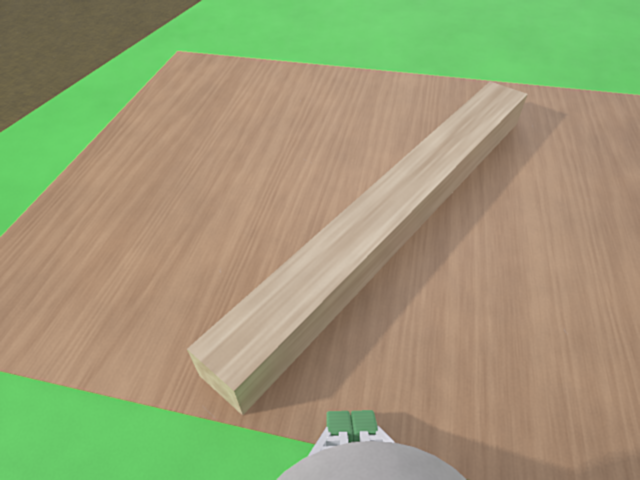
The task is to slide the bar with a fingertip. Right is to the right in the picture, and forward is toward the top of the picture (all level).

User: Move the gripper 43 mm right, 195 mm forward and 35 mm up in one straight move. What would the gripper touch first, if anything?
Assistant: The bar

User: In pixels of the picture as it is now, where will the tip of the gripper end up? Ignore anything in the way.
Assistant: (409, 67)

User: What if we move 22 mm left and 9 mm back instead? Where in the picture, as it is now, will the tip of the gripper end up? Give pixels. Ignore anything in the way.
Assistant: (288, 447)

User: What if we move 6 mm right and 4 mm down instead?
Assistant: (366, 423)
